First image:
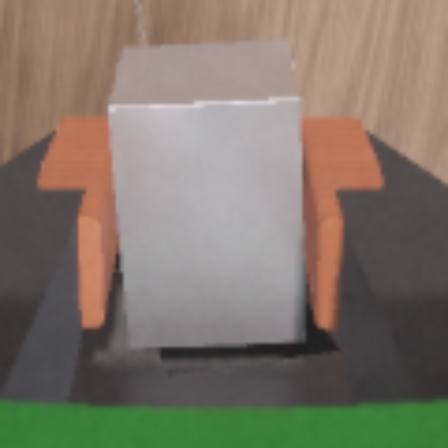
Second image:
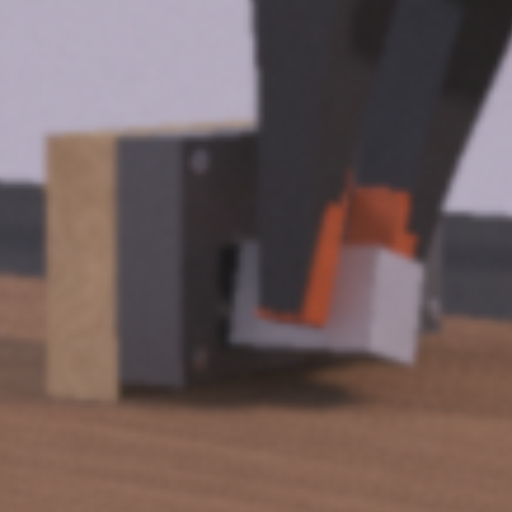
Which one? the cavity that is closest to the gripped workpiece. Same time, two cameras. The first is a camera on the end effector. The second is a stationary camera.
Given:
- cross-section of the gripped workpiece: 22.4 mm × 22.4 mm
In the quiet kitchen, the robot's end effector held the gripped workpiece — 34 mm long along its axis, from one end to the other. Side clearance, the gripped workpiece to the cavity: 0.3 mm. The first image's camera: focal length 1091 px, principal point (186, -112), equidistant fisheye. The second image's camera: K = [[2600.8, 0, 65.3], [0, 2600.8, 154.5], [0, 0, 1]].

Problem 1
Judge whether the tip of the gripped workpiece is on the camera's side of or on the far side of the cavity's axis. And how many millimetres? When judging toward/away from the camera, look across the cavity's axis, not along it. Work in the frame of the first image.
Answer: 0.9 mm to the far side
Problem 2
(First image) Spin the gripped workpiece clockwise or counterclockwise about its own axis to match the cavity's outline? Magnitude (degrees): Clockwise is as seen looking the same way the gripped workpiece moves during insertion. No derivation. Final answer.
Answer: 15° counterclockwise
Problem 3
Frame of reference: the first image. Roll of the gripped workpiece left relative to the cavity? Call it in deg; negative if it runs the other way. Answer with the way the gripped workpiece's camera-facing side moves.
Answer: 15
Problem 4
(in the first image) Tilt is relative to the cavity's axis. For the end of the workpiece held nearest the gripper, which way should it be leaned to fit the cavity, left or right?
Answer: right
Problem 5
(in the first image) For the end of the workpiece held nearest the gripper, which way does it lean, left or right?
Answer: left
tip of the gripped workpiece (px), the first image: (217, 301)
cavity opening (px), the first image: (231, 319)
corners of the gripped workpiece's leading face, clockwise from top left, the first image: (140, 264), (293, 257), (305, 342), (129, 349)
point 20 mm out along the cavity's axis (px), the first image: (235, 188)
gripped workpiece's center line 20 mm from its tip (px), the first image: (209, 171)
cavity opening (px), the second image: (246, 294)
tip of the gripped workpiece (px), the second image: (259, 300)
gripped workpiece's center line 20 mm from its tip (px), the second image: (339, 304)
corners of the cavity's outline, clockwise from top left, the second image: (217, 246), (274, 238), (275, 339), (218, 350)
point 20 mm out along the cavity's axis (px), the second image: (323, 299)
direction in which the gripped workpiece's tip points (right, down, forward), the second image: [-0.84, -0.01, 0.55]
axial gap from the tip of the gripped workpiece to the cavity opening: 2.2 mm
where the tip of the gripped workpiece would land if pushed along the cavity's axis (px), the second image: (251, 299)
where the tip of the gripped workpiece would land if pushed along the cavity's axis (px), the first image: (216, 315)
